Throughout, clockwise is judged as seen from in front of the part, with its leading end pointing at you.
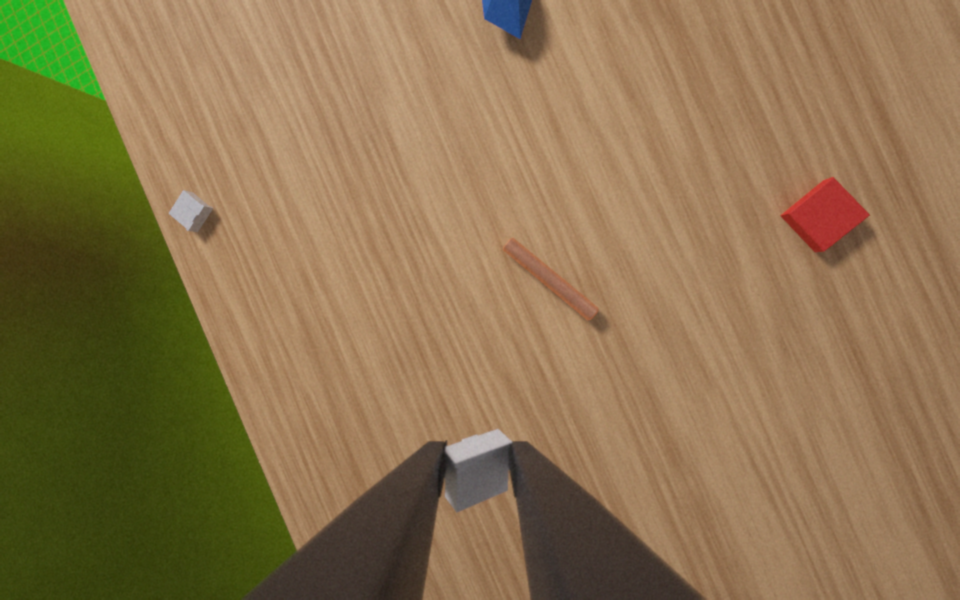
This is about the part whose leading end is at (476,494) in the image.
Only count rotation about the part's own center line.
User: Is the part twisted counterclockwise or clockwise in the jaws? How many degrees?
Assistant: 31.3 degrees clockwise
